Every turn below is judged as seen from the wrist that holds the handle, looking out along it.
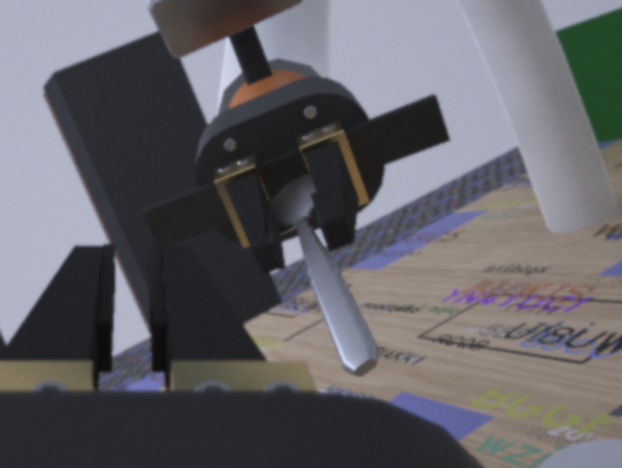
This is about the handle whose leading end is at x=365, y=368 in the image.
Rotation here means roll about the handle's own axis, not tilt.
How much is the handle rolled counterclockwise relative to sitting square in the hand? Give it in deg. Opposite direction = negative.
-19.5
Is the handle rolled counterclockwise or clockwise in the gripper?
Clockwise
